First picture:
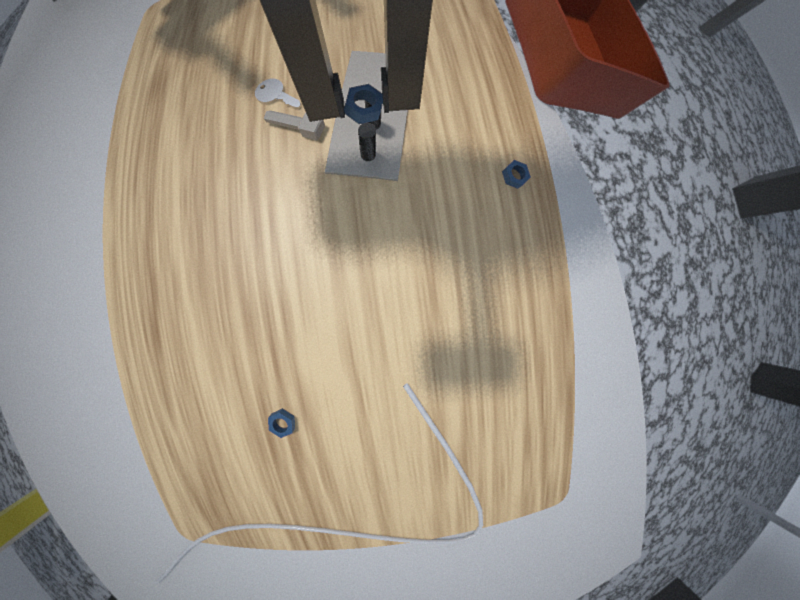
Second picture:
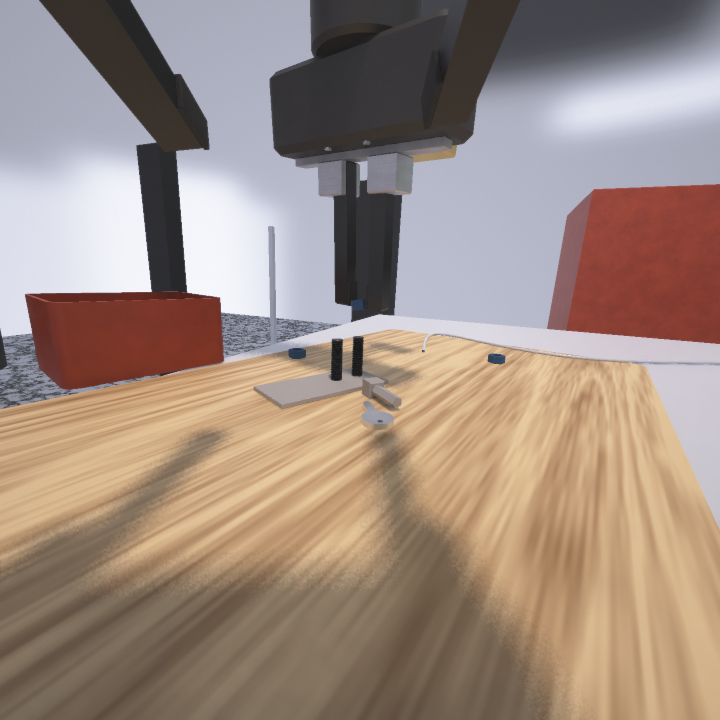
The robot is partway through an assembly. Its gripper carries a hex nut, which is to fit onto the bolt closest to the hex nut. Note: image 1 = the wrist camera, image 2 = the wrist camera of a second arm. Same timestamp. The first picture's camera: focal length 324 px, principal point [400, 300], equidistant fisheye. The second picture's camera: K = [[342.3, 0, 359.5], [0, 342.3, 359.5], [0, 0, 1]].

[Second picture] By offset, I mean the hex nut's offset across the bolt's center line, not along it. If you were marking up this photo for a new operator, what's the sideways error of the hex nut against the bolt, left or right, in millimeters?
Right, 2 mm
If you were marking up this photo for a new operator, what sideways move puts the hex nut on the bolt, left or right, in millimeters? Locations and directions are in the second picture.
Left, 2 mm
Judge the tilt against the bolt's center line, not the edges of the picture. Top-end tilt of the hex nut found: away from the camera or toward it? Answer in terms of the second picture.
The top end is tilted 5° away from the camera.
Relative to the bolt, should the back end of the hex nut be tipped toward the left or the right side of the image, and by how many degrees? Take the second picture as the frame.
Toward the right side, 9 degrees
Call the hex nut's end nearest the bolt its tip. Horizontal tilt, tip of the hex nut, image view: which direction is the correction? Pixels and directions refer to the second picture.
Left
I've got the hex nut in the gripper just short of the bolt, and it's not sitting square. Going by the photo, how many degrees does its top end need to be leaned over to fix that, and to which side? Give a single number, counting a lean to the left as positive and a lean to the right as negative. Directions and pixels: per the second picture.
-9°
